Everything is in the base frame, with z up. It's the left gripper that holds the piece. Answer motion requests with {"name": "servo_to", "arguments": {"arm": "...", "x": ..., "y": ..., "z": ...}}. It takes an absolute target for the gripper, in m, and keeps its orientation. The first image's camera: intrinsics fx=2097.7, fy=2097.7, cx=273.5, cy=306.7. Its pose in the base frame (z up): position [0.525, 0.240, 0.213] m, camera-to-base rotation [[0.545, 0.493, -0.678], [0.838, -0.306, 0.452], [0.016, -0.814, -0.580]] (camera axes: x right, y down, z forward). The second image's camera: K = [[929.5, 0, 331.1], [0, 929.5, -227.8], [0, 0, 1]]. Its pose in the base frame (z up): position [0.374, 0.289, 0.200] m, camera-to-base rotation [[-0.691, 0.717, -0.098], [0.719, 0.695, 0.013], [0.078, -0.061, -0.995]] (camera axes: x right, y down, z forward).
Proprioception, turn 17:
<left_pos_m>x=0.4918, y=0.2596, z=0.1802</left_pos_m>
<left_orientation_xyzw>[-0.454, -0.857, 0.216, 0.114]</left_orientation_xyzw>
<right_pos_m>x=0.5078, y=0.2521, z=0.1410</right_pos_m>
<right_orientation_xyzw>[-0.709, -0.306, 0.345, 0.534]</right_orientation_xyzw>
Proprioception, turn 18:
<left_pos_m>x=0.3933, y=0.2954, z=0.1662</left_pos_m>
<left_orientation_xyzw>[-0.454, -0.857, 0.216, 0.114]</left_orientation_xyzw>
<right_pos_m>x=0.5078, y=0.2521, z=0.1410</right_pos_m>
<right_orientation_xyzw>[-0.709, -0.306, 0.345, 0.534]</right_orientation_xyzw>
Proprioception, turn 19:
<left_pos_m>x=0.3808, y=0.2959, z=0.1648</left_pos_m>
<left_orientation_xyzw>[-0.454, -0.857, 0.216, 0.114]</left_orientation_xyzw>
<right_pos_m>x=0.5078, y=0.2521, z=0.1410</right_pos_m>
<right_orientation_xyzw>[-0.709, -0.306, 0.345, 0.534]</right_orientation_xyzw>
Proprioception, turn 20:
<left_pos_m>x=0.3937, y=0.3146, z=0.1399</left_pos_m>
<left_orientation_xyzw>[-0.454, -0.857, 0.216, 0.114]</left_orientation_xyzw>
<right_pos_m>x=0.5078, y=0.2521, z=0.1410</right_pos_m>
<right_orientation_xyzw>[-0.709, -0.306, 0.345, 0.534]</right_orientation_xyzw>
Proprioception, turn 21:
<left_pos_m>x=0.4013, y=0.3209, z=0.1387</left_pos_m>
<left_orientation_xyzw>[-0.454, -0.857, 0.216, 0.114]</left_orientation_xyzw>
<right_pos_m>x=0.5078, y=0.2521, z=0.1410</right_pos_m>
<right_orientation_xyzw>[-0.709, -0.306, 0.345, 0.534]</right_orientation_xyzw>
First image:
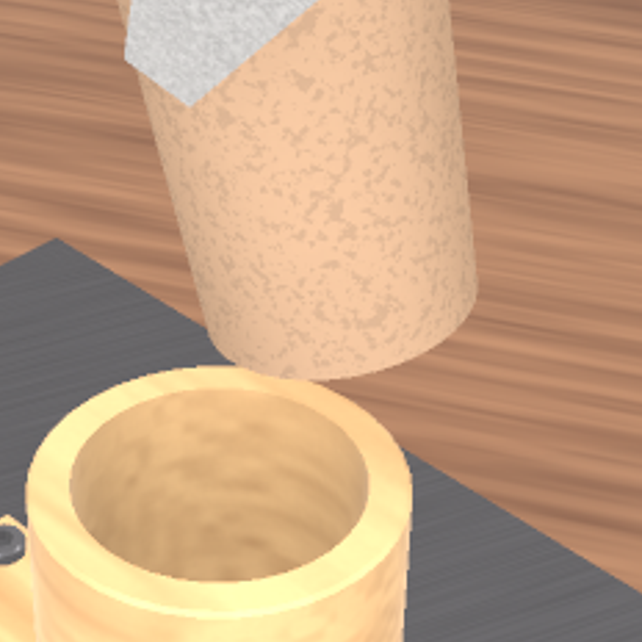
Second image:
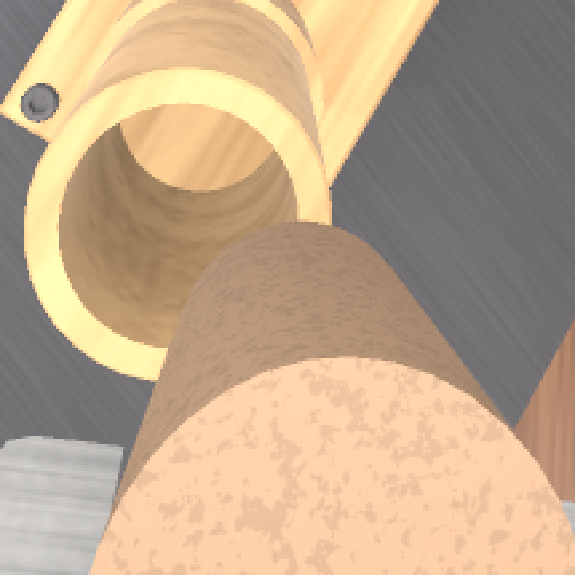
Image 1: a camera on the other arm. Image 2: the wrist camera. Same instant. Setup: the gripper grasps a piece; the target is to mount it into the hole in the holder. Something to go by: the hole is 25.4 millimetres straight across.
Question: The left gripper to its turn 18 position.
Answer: {"name": "servo_to", "arguments": {"arm": "left", "x": 0.3933, "y": 0.2954, "z": 0.1662}}

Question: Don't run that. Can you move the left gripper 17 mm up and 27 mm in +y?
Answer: {"name": "servo_to", "arguments": {"arm": "left", "x": 0.4013, "y": 0.3479, "z": 0.1557}}

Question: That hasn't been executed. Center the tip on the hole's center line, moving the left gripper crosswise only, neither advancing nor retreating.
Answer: {"name": "servo_to", "arguments": {"arm": "left", "x": 0.4042, "y": 0.3069, "z": 0.1387}}
